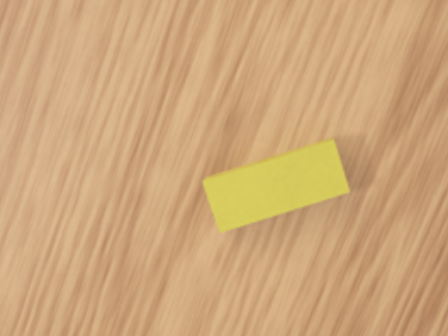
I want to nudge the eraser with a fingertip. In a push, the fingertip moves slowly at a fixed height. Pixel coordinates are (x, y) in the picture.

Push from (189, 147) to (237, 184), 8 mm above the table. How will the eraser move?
It slides, and turns counterclockwise by about 20° (seen from above).
